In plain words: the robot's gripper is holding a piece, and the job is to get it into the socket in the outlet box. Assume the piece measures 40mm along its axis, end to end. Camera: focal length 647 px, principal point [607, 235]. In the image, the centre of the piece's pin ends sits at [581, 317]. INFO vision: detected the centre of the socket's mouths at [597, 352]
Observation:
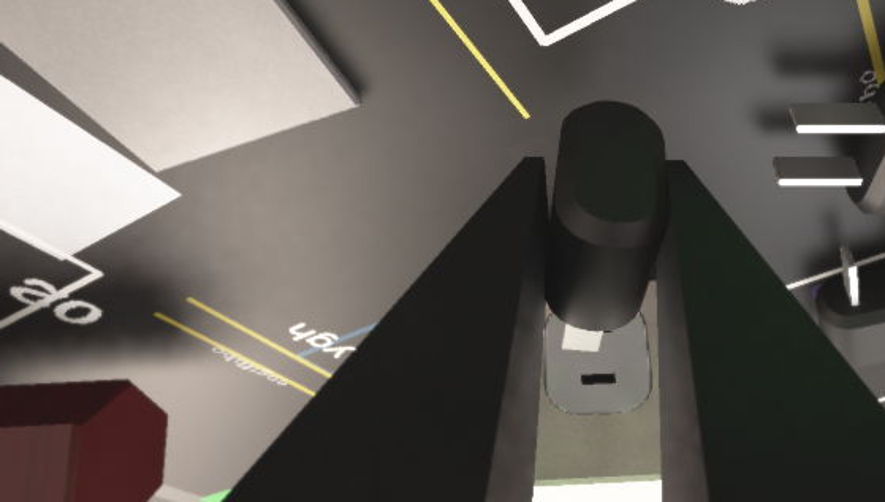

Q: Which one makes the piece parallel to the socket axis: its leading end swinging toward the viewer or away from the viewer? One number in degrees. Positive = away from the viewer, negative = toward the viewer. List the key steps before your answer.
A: Leading end at [581, 317]
30 mm back along its center line: [605, 205]
If it were straight, that would be at [578, 204]
The difference has a component of 0.0 px toward the viewer
At about 4.82 px/mm, that's 0.0 / 4.82 = 0.0 mm
Its rear end leans asin(0.0 / 30) = 0° that way
So: 0
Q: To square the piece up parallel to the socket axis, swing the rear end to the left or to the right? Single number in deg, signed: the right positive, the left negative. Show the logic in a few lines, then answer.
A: Leading end at [581, 317]
30 mm back along its center line: [605, 205]
If it were straight, that would be at [578, 204]
The difference has a component of 26.3 px to the right
At about 6.7 px/mm, that's 26.3 / 6.7 = 3.9 mm
Its rear end leans asin(3.9 / 30) = 7° that way, so its leading end points to the left
So: -7
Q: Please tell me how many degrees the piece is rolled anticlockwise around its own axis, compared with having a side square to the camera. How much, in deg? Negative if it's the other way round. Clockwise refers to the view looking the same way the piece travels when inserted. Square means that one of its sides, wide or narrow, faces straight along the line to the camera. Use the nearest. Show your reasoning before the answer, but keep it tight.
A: Across its leading end, its midline runs from [564, 316] to [598, 319]
Square to the camera, that would run from [564, 314] to [597, 321]
So it's rolled about 8° anticlockwise
So: 8
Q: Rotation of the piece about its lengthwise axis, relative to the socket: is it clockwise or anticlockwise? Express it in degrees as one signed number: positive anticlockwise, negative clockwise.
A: -4
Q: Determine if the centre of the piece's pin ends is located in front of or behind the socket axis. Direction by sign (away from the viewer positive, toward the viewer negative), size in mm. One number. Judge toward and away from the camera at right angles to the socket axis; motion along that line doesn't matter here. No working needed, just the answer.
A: -6.7
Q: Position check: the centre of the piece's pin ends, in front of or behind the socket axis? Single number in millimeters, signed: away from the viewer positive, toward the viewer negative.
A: -6.7
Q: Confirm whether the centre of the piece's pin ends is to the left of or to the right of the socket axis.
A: left
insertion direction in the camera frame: [-0.02, 0.66, 0.75]
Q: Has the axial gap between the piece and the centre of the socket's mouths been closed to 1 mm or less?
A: no
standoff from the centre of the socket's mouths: 23.4 mm
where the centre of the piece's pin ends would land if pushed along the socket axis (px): [582, 380]
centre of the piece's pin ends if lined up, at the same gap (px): [597, 288]
